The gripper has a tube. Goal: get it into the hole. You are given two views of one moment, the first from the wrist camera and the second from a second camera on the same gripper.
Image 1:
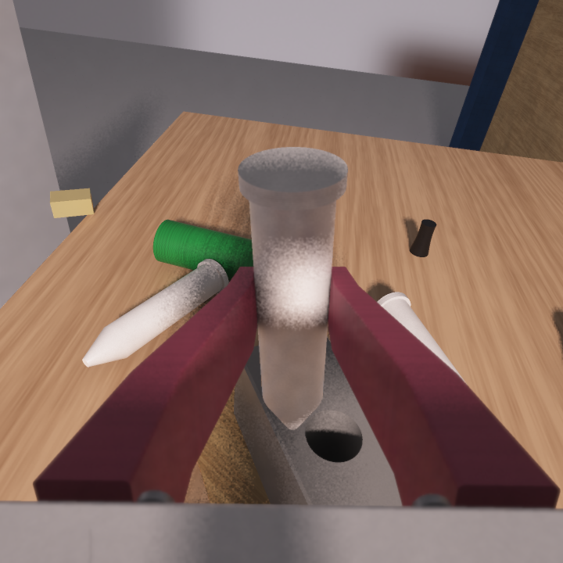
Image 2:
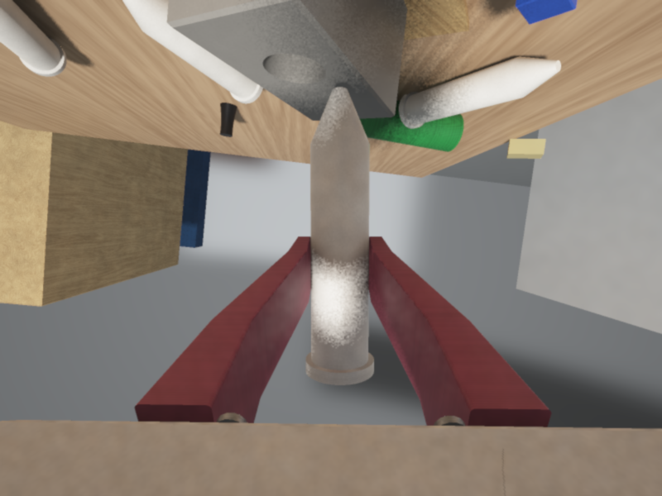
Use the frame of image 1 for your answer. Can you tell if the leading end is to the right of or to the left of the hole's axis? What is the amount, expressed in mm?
Left, 20 mm
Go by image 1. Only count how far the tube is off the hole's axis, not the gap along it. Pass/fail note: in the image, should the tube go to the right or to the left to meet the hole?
To the right
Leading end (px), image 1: (292, 423)
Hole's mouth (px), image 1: (333, 434)
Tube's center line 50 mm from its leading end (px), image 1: (292, 348)
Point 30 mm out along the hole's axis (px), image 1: (345, 396)
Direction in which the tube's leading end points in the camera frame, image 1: [0.02, 0.79, 0.62]
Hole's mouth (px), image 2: (294, 69)
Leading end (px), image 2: (339, 90)
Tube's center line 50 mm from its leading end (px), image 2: (339, 206)
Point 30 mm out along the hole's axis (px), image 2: (287, 140)
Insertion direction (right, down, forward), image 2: [0.11, -0.99, -0.06]
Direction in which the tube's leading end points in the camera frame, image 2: [0.00, -1.00, -0.07]
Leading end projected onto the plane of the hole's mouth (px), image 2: (341, 74)
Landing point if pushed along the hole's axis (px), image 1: (291, 431)
